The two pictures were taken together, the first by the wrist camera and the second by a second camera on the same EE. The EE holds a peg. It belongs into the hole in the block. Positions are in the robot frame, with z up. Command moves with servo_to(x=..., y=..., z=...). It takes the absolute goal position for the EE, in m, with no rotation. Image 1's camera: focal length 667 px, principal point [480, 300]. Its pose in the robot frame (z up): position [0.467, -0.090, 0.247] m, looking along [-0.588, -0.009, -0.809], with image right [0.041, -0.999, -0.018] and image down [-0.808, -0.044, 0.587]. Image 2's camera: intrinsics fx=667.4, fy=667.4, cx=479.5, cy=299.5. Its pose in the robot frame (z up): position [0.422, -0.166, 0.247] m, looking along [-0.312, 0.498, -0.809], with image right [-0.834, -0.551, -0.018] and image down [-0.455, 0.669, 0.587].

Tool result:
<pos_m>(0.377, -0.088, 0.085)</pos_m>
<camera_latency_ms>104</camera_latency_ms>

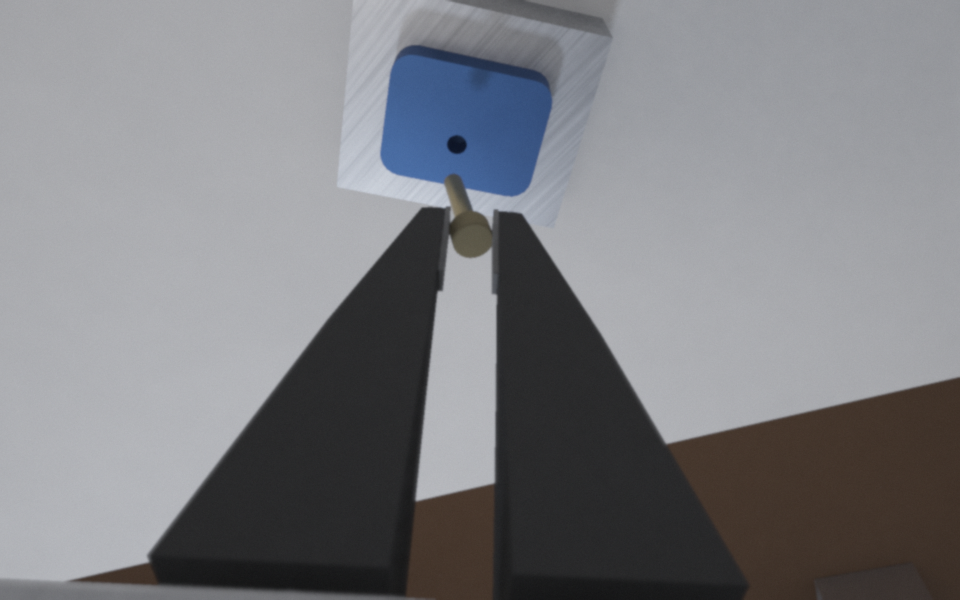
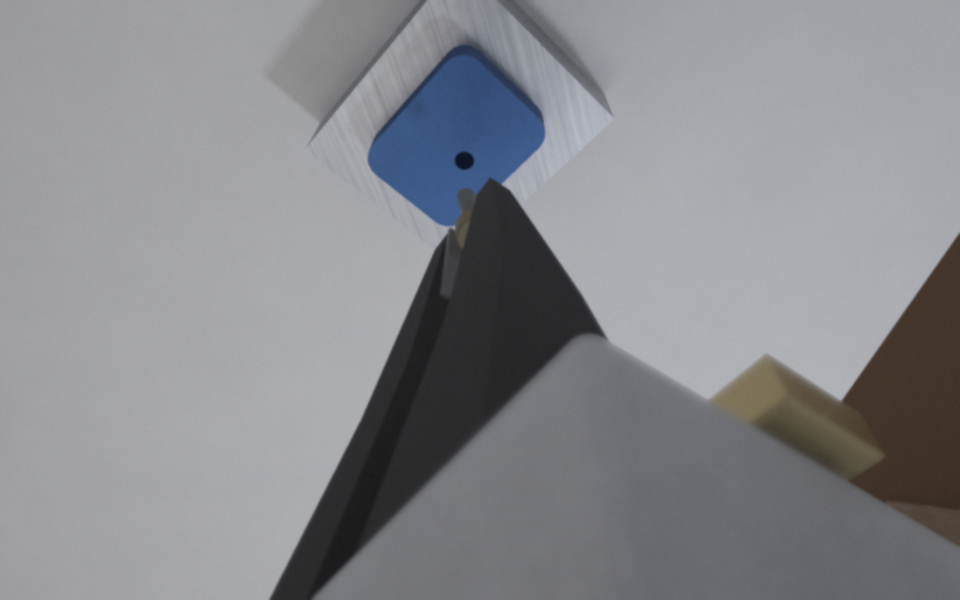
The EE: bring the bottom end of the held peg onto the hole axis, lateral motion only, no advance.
servo_to(x=0.379, y=-0.088, z=0.085)
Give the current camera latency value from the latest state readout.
104 ms
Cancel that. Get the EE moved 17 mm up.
servo_to(x=0.377, y=-0.088, z=0.102)
